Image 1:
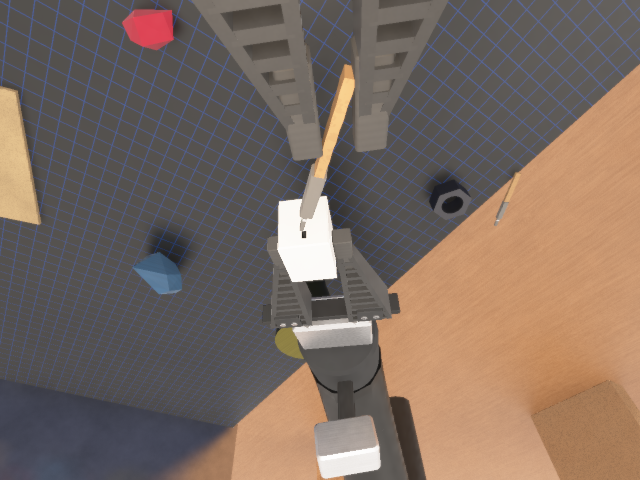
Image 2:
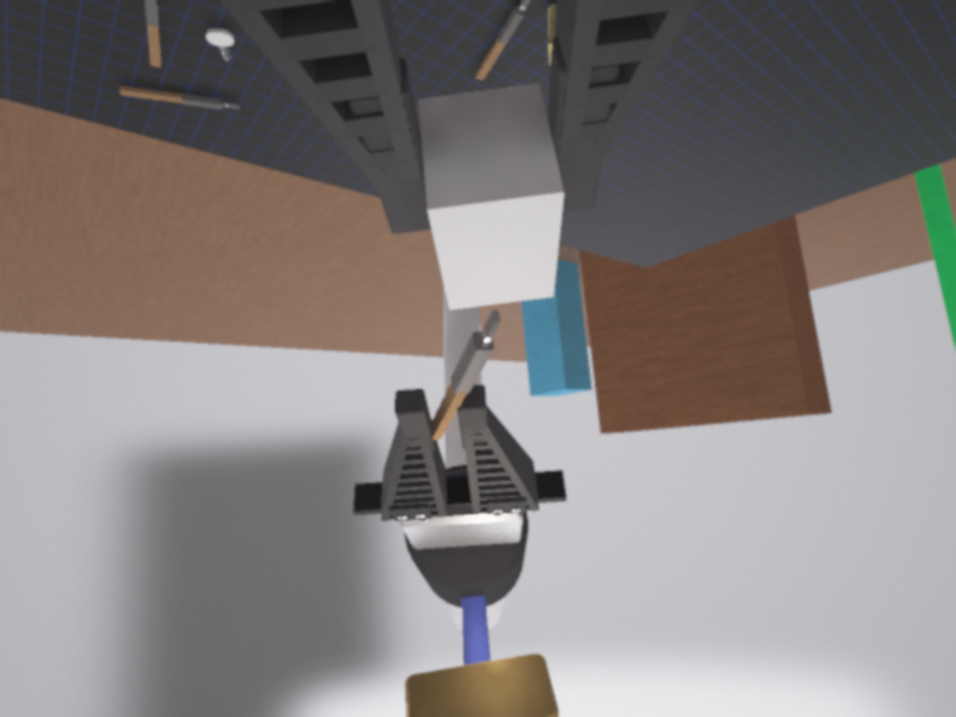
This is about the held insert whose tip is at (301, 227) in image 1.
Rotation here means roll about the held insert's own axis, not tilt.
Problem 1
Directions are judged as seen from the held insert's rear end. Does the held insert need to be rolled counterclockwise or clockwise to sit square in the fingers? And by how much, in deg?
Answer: Counterclockwise, 8 degrees

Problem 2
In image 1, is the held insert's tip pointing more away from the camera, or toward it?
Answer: Away
